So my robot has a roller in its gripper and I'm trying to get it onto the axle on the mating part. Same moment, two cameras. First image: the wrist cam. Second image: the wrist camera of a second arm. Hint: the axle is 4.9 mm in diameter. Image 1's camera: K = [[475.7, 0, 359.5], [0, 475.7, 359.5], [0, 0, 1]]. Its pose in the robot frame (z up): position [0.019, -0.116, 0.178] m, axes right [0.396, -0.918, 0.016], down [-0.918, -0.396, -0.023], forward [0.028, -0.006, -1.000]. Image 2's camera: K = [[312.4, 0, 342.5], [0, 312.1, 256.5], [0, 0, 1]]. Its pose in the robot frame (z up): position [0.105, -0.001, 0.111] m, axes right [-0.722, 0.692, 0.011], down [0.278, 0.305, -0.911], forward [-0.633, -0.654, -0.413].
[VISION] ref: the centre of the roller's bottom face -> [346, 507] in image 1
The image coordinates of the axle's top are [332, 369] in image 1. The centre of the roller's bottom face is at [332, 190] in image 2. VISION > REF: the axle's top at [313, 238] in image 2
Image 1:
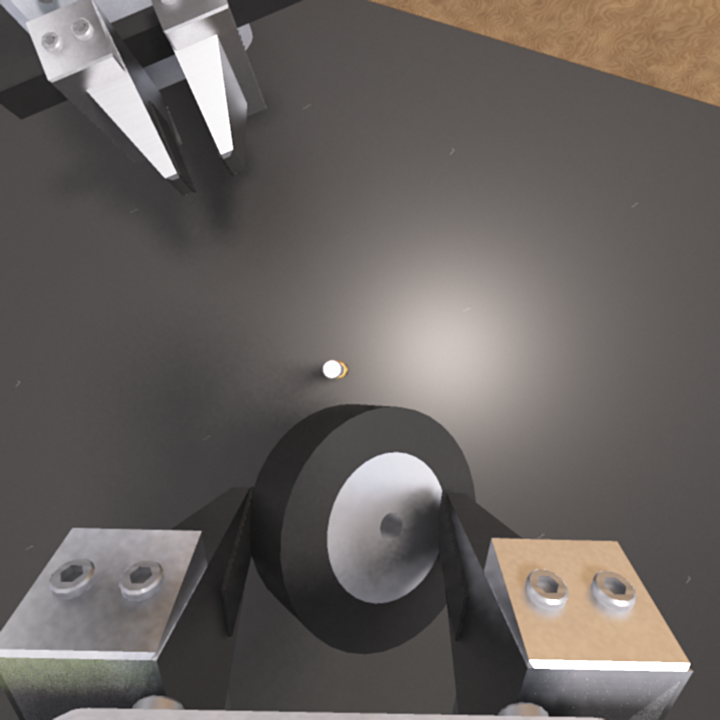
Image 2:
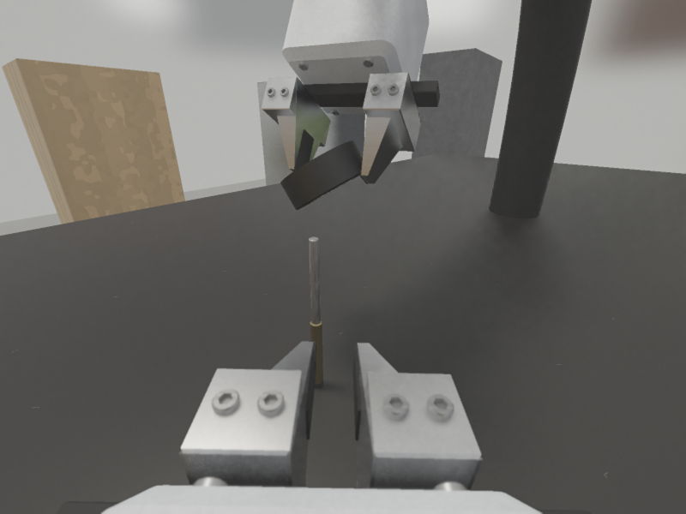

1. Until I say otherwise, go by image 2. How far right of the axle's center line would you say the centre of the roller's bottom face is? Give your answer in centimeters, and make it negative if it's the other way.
0.99
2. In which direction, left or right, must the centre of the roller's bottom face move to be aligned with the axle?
Left
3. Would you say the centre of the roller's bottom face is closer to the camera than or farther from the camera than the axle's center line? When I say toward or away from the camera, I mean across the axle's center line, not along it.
Farther
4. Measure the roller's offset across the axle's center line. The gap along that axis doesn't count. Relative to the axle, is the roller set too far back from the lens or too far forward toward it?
Too far back from the lens, 28.6 mm.
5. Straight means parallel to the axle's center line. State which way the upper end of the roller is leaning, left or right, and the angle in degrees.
Left, 28.7 degrees
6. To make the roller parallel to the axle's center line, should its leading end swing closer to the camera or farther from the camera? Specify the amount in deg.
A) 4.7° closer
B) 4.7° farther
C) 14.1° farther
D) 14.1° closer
C
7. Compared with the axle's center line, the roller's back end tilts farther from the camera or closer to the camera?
Farther
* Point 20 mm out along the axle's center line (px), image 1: [328, 368]
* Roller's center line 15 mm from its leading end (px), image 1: [387, 524]
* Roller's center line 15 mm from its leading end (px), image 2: [318, 165]
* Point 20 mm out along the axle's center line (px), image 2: [312, 197]
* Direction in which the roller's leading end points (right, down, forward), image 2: [0.48, 0.86, 0.19]
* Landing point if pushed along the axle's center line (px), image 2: [332, 220]
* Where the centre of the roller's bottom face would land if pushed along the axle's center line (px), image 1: [347, 488]
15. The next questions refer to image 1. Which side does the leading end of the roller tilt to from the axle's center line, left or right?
Left
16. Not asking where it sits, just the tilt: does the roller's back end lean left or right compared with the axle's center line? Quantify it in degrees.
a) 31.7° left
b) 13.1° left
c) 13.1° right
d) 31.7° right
d
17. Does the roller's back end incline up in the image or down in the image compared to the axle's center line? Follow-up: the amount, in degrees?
Up, 1.3°
